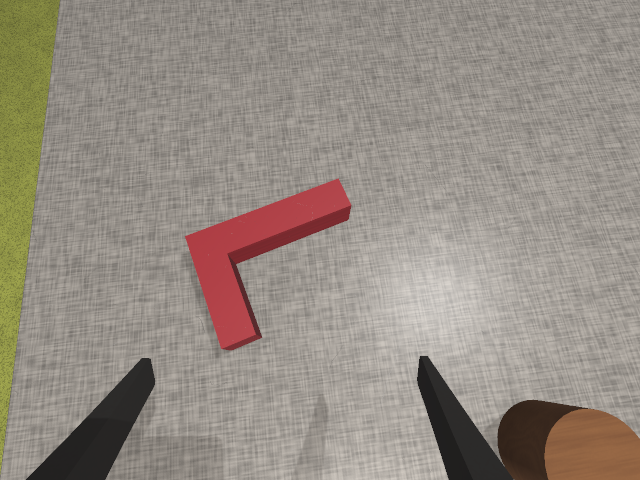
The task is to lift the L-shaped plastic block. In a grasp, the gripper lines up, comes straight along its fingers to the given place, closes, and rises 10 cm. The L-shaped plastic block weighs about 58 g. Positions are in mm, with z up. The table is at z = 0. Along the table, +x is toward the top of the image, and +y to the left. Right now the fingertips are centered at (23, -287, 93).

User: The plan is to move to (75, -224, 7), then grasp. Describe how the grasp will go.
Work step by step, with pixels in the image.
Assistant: Open fingertips: (119, 274) and (268, 272)
Their height above the table: 7 mm
Way in: clear.
The fingers overlap it by 26 mm from their tips.
Width at the pads: 21 mm
Once gripped, the pads press on it head-on.
Weight: about 58 g
Center of mass: (258, 251)
The pads can hold that.
Answer: It's held firmly, and lifts cleanly.
